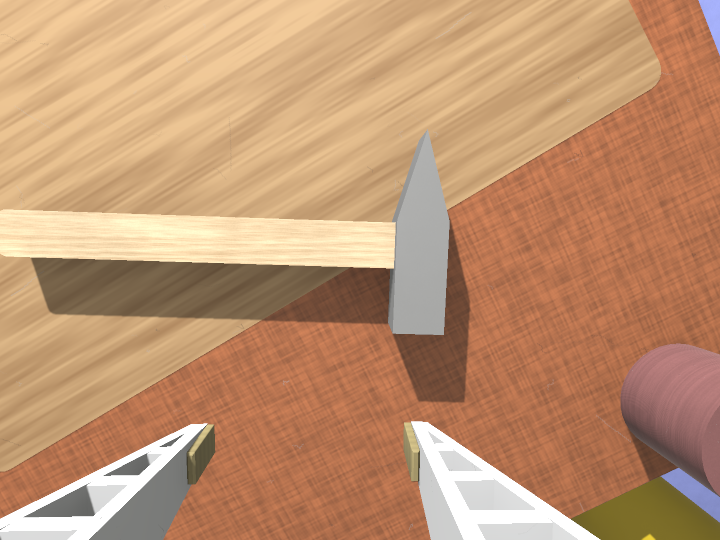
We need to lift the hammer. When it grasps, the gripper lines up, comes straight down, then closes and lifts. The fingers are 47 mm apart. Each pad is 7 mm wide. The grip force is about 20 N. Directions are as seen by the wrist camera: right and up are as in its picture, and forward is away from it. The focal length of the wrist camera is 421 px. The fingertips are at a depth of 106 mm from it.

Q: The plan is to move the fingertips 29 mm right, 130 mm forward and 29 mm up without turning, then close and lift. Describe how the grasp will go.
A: A finger hits the hammer on the way in.

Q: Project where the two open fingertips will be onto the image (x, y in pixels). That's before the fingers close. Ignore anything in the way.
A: (347, 292) and (430, 292)

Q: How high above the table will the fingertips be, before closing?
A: 19 mm
